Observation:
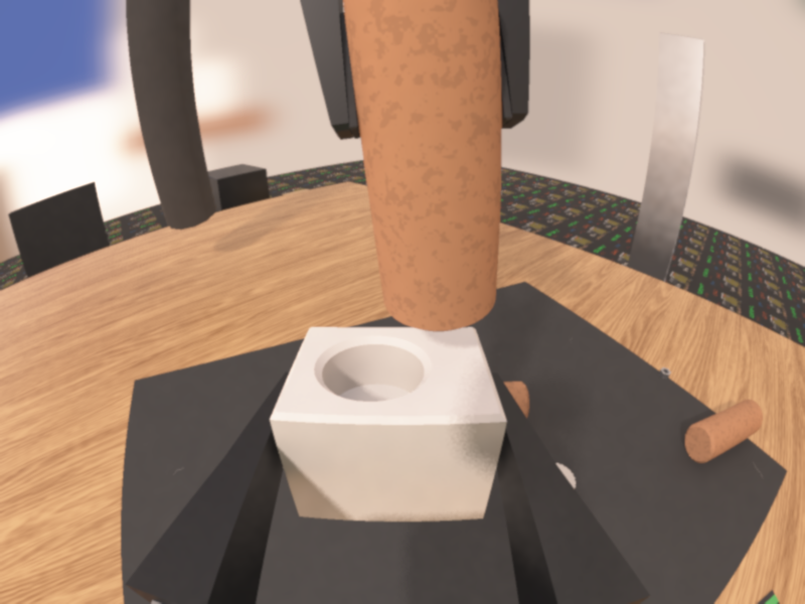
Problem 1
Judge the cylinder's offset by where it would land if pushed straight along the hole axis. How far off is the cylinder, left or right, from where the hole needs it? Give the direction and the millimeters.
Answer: 18.4 mm right
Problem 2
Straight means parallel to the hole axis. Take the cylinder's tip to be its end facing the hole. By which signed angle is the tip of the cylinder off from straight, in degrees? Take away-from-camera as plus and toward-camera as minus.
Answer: +13°
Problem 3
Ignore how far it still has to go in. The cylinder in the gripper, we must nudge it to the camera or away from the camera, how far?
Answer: To the camera, 1.4 mm.
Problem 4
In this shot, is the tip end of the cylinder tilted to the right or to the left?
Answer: It's tilted to the right.
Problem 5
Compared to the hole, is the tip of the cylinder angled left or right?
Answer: Right.
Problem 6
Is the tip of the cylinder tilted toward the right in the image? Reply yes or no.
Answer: yes
